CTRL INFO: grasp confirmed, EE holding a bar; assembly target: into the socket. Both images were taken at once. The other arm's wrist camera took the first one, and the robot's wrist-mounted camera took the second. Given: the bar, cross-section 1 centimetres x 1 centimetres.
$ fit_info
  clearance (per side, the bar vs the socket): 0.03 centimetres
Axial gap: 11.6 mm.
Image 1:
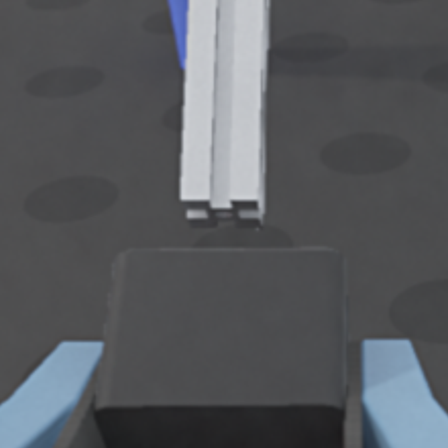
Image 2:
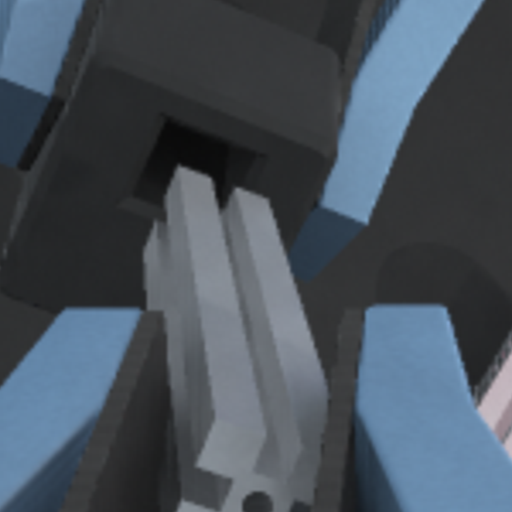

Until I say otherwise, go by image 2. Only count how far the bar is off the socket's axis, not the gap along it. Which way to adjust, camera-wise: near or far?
Far.

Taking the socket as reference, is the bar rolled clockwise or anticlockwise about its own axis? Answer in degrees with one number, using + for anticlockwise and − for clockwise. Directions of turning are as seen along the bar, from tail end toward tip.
1

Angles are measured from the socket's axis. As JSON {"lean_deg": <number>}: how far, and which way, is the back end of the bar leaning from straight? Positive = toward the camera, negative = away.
{"lean_deg": 17}

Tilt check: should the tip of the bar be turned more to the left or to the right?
right

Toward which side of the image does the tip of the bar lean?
Left

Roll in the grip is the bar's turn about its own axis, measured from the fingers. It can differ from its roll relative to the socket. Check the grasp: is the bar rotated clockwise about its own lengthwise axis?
Yes
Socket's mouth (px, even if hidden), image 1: (231, 293)
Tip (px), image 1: (223, 214)
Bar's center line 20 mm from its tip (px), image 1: (227, 79)
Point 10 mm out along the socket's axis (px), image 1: (235, 234)
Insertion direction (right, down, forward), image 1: [0.00, 0.85, -0.53]
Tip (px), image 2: (205, 225)
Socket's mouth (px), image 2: (192, 181)
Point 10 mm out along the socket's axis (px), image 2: (185, 228)
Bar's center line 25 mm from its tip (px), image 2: (218, 293)
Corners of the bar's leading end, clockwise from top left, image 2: (177, 165), (267, 198), (232, 284), (143, 252)
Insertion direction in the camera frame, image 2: [-0.05, -0.57, 0.82]
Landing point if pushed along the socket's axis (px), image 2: (212, 170)
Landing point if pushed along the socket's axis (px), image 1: (217, 283)

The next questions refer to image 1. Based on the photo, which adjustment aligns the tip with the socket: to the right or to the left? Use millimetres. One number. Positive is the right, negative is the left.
1.8

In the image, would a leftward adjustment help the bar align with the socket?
No
